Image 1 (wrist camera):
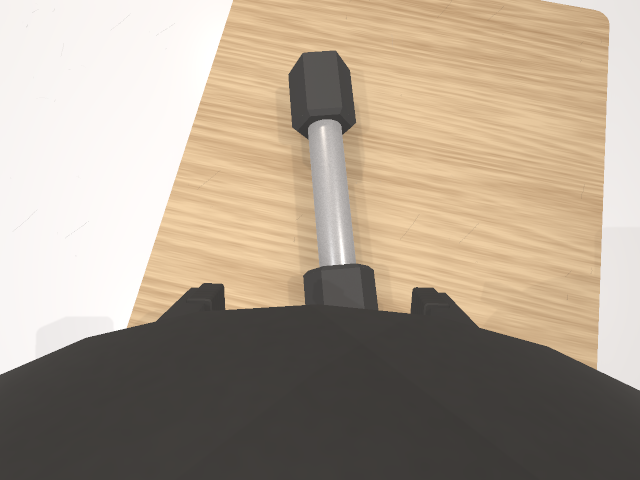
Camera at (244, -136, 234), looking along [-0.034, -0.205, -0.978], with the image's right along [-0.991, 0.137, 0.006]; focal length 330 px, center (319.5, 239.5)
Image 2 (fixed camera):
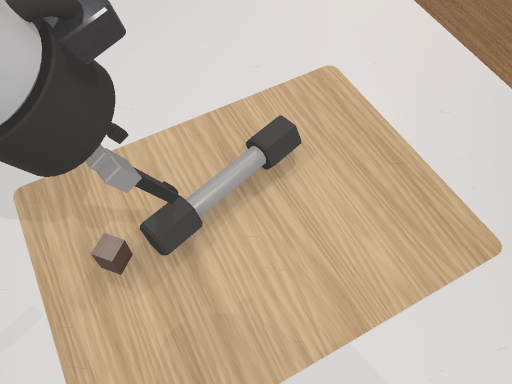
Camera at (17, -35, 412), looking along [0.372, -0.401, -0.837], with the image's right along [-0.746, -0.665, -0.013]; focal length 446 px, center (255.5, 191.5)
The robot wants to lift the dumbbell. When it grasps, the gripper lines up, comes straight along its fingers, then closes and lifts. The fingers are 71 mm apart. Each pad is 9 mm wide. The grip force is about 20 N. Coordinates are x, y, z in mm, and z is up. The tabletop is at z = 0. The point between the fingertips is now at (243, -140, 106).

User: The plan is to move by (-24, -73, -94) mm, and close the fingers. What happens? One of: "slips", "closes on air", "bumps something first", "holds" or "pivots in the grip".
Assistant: holds

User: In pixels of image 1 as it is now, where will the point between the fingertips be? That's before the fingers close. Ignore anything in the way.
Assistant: (337, 195)
